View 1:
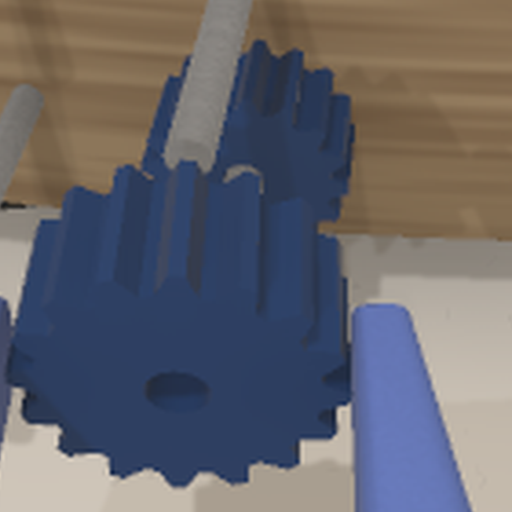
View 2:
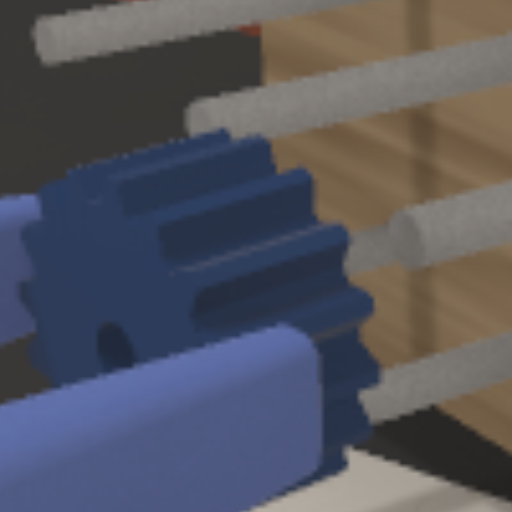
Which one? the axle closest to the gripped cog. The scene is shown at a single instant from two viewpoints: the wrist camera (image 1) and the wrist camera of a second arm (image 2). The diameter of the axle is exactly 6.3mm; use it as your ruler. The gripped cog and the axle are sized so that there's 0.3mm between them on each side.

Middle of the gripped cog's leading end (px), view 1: (187, 276)
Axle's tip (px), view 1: (188, 158)
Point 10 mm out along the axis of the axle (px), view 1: (174, 212)
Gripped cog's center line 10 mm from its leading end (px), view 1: (181, 341)
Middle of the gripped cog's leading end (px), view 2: (263, 306)
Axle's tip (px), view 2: (406, 240)
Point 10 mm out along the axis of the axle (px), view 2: (324, 262)
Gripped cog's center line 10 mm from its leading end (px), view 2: (180, 335)
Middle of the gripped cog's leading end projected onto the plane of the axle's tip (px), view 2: (423, 262)
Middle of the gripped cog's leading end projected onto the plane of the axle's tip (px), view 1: (213, 168)
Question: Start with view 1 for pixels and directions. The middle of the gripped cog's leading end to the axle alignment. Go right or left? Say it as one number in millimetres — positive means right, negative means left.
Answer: -3.3
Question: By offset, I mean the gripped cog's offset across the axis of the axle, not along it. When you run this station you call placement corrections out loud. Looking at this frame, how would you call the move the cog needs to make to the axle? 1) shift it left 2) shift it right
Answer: 1
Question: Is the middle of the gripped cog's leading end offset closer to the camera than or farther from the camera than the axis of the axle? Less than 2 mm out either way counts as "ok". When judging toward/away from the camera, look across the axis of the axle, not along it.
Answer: ok
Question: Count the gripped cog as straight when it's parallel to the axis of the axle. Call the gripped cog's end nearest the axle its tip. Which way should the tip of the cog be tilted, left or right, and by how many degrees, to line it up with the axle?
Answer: Right, 6 degrees
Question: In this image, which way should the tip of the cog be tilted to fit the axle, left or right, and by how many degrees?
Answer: Right, 6 degrees
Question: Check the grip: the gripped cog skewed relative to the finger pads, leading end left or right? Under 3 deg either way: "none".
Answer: none
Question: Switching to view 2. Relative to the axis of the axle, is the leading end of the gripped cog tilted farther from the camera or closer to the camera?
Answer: Farther
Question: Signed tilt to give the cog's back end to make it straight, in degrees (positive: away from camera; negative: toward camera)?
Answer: +5°
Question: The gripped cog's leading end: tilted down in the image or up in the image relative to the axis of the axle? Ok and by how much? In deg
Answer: 3 deg up
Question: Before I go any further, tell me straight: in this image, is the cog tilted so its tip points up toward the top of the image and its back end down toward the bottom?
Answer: Yes
